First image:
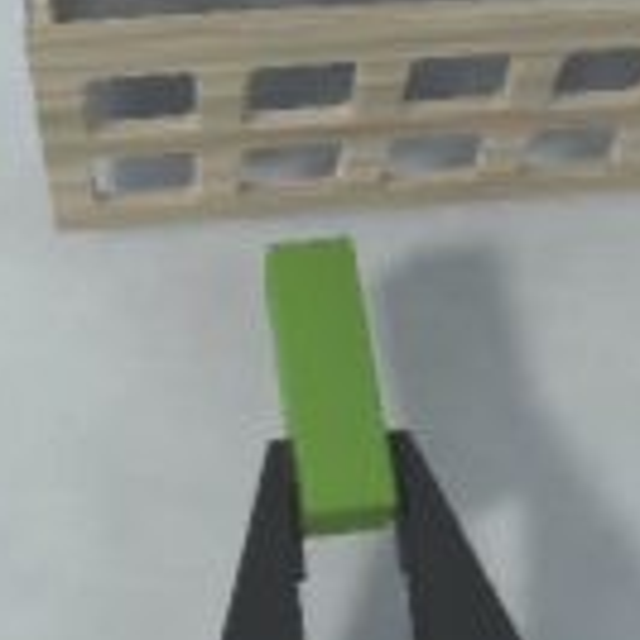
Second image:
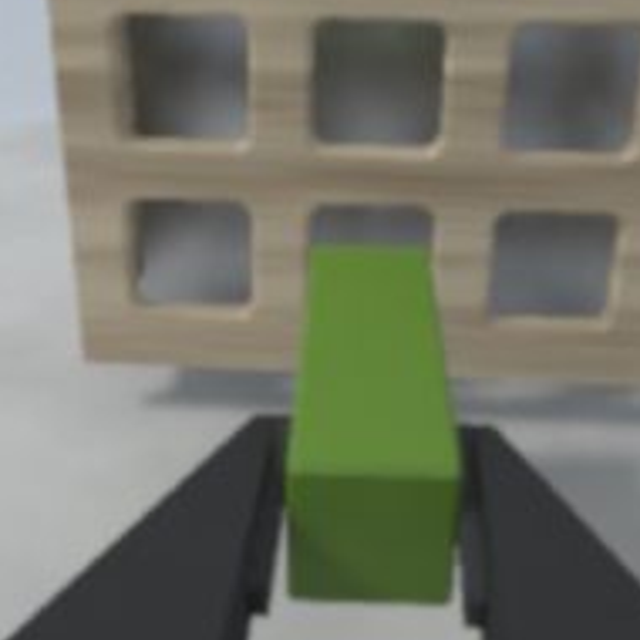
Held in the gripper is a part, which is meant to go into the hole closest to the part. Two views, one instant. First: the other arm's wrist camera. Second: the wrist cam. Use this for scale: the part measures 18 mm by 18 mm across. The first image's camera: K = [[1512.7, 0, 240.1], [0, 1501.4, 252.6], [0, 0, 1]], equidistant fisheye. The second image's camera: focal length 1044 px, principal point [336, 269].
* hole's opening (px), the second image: [371, 265]
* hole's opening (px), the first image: [292, 171]
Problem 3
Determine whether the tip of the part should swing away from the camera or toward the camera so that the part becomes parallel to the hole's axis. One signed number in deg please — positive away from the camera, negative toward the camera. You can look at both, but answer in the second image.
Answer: -2
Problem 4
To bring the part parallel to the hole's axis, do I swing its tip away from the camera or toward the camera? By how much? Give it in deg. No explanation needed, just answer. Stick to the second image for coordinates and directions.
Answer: toward, 2°
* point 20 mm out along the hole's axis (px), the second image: [368, 319]
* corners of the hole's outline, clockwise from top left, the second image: [309, 206], [436, 210], [429, 322], [308, 317]
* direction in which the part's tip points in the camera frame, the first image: [-0.12, -0.88, 0.45]
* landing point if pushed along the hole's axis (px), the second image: [371, 234]
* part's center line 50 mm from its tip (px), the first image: [341, 479]
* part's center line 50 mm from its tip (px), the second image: [371, 489]
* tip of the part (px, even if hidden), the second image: [369, 297]
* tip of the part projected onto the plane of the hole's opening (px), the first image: [293, 158]
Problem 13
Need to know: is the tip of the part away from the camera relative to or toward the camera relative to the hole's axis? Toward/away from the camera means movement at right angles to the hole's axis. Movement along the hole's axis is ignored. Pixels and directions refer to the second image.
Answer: toward
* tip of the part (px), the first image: [306, 257]
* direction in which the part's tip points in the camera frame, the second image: [0.02, -0.41, 0.91]
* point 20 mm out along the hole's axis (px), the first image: [302, 251]
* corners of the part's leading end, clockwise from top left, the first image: [269, 243], [348, 236], [341, 271], [266, 278]
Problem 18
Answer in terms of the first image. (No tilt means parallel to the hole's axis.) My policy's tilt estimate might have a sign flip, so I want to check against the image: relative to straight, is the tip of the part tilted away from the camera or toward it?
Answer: The tip is tilted away from the camera.
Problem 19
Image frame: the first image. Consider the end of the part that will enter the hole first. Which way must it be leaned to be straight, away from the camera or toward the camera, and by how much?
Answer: Toward the camera, 2°
